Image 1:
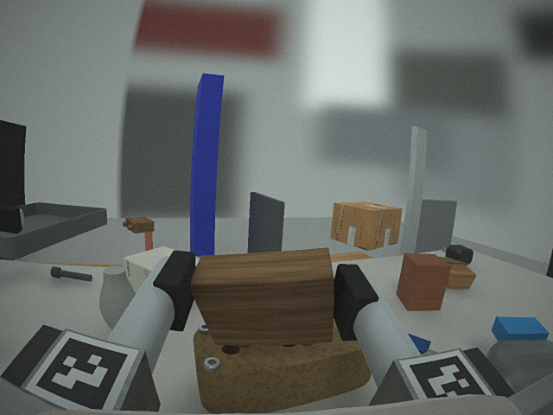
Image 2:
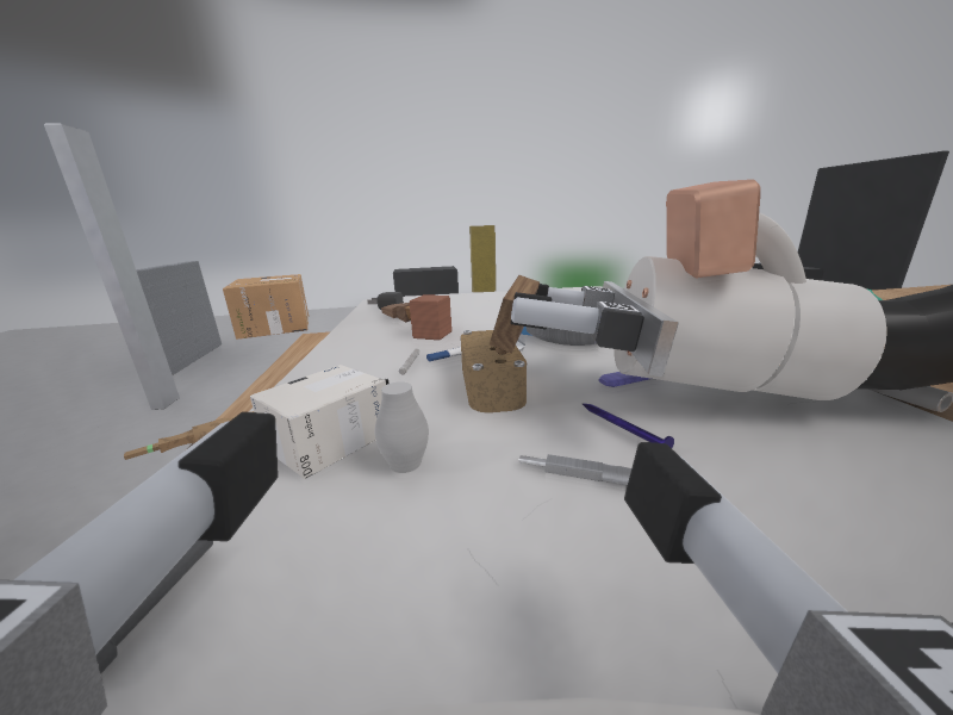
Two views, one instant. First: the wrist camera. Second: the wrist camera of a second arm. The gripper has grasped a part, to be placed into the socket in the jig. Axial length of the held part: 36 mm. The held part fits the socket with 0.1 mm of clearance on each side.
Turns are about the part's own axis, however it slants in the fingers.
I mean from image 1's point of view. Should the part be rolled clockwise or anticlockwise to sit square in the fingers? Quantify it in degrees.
5° anticlockwise

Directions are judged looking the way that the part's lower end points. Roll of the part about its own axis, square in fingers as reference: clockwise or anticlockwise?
Clockwise

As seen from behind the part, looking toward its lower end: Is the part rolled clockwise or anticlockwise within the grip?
Clockwise

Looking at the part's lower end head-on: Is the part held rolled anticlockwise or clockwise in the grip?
Anticlockwise
